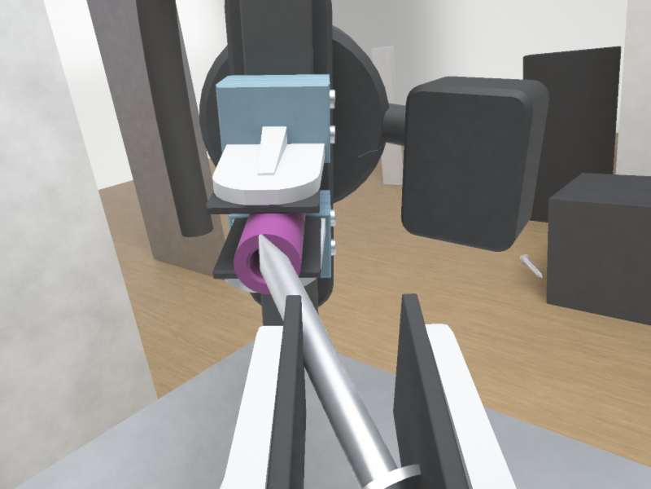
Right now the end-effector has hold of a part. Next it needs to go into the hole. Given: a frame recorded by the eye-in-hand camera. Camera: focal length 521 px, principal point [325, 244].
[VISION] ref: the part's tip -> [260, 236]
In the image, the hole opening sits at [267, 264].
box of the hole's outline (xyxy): [249, 248, 285, 280]
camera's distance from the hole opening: 8.4 cm
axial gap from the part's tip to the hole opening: 4 mm
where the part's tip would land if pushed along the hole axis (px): [263, 226]
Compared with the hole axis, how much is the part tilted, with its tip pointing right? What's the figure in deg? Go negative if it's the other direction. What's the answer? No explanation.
-27
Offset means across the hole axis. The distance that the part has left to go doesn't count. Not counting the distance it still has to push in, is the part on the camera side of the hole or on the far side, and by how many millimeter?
On the camera side, 6 mm.
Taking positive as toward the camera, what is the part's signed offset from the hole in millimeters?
+6 mm
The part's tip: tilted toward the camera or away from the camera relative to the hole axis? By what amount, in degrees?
13° toward
